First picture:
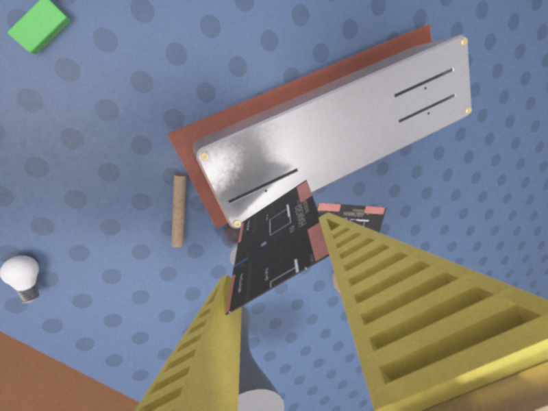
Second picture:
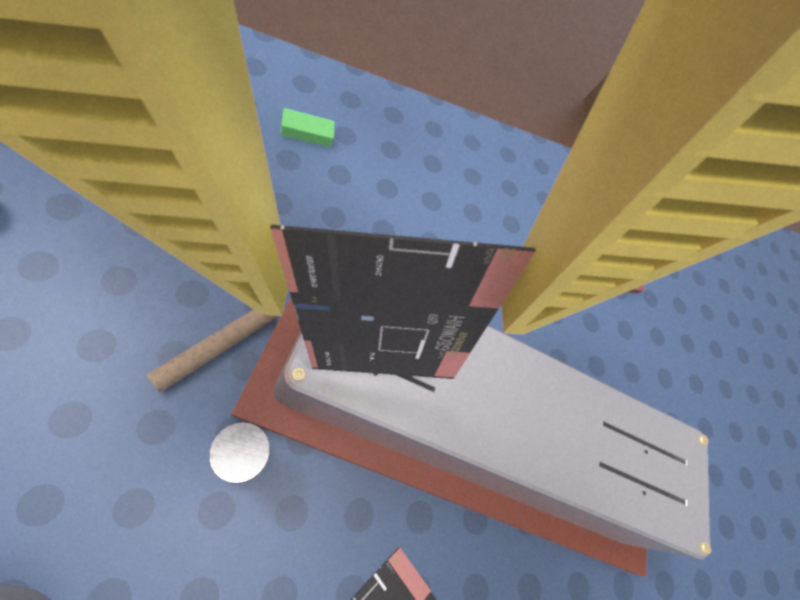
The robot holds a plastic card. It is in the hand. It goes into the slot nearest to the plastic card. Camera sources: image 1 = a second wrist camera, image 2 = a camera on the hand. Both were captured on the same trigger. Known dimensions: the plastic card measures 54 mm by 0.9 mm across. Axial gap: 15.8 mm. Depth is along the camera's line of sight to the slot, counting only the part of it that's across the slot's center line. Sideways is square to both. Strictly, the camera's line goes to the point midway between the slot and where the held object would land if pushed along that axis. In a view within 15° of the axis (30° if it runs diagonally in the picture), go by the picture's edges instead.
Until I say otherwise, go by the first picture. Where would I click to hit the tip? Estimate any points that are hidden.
(273, 201)
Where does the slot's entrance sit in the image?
(263, 185)
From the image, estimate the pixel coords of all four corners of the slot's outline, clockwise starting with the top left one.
(228, 200), (296, 168), (297, 171), (229, 203)
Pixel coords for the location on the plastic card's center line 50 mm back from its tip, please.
(274, 239)
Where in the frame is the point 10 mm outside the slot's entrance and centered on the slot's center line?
(267, 189)
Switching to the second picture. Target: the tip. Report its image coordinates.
(383, 373)
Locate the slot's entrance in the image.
(378, 364)
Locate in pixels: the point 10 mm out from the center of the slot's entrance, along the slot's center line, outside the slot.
(386, 359)
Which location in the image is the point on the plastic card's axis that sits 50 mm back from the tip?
(392, 315)
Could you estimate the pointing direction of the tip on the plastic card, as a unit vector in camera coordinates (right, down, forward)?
[-0.08, 0.47, 0.88]
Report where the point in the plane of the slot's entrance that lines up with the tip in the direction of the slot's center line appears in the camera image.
(371, 380)
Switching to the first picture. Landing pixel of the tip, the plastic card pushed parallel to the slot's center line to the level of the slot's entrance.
(266, 195)
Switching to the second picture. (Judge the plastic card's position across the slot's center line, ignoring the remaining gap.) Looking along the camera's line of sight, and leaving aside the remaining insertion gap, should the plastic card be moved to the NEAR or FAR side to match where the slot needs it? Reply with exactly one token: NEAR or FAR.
FAR
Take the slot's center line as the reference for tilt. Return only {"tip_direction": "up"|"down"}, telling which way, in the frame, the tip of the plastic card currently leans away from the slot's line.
{"tip_direction": "down"}
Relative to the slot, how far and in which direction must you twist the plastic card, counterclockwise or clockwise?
Twist it 15° clockwise.
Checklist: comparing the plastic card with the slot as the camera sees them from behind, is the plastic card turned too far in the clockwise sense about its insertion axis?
No
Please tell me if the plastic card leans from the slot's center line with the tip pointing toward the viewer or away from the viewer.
away
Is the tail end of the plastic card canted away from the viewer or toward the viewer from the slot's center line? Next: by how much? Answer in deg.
toward, 9°
